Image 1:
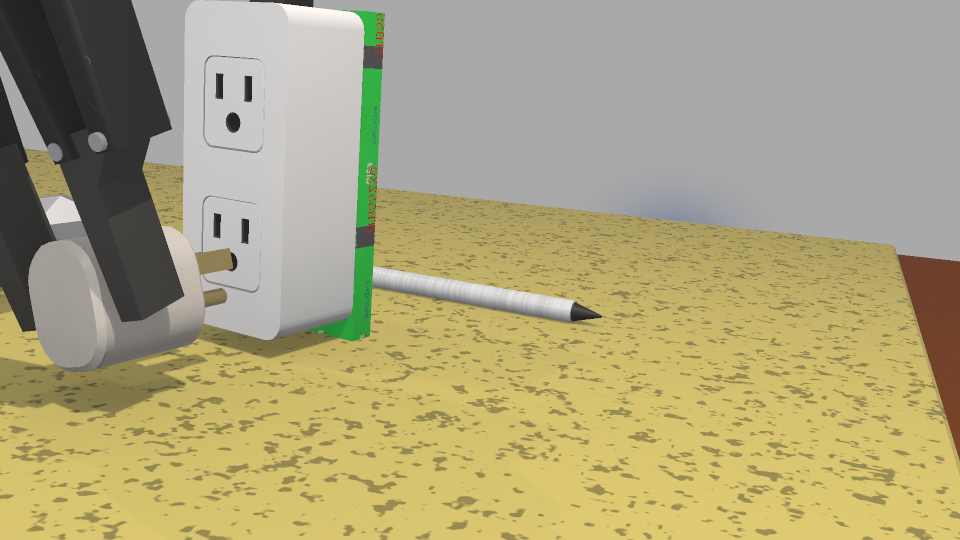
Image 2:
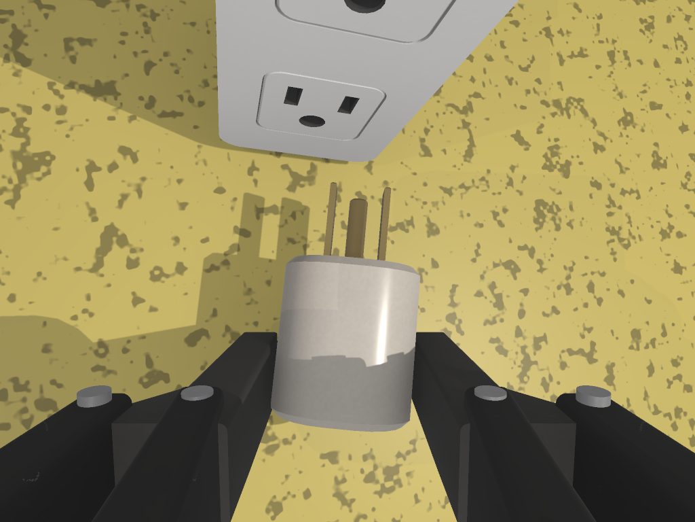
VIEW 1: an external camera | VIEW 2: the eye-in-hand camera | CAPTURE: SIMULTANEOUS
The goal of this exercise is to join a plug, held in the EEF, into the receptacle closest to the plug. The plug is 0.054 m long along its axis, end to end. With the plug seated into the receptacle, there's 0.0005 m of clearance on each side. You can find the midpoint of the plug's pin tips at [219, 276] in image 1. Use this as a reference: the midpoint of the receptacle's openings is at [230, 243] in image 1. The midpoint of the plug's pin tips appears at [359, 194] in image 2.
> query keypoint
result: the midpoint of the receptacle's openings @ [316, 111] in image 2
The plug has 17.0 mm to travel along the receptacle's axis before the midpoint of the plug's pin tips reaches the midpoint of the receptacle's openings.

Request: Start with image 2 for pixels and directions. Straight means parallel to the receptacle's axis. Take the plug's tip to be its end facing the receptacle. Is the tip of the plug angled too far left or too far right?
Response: Too far right
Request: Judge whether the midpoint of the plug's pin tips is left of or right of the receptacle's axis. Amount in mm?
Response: right, 11.4 mm
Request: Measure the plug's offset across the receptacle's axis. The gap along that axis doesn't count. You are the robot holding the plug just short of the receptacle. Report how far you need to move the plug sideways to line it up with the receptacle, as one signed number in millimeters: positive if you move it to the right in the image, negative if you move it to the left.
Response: -11.4 mm
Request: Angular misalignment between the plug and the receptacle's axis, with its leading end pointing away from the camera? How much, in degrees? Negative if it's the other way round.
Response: -1
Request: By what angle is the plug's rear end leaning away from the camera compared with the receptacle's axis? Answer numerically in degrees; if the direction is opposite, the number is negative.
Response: 1
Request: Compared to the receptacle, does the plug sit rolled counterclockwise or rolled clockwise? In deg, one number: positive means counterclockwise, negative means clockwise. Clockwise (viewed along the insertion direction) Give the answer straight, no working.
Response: 14
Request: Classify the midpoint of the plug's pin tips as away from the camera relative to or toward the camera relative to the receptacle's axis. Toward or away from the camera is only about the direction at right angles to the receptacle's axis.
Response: away
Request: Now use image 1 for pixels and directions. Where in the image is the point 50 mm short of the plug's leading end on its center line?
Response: [73, 305]
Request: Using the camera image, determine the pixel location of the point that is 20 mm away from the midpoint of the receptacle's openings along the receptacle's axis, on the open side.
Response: [182, 251]
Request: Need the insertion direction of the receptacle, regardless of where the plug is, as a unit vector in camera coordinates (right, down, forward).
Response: [0.54, -0.13, 0.83]
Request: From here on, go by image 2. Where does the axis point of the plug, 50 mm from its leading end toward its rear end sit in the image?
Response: [341, 398]
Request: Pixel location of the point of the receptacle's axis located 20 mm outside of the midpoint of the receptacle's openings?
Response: [312, 192]
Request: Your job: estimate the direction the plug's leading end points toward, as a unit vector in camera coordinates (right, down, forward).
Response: [0.09, -0.99, 0.13]
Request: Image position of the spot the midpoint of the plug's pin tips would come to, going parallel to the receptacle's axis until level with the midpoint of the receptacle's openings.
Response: [362, 129]
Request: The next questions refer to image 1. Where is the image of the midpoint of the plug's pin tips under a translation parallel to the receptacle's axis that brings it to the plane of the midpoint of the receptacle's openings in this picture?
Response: [259, 269]
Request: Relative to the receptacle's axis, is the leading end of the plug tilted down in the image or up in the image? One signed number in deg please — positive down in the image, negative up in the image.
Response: -1
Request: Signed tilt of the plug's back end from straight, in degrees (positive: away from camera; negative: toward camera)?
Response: +3°
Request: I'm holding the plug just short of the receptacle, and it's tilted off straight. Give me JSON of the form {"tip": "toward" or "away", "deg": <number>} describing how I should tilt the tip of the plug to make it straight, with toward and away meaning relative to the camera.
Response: {"tip": "away", "deg": 3}
